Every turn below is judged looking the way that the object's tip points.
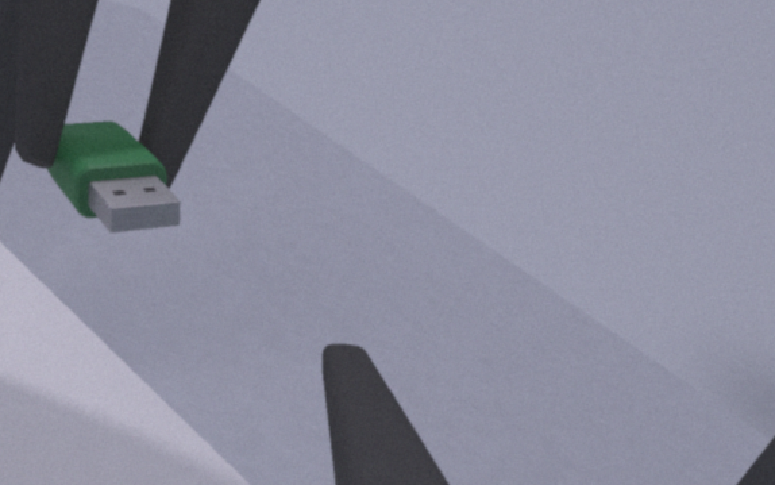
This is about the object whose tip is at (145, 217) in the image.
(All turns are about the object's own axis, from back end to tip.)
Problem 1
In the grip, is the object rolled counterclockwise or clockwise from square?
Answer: clockwise

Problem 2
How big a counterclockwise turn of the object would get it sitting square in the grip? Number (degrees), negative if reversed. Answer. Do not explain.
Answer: 26
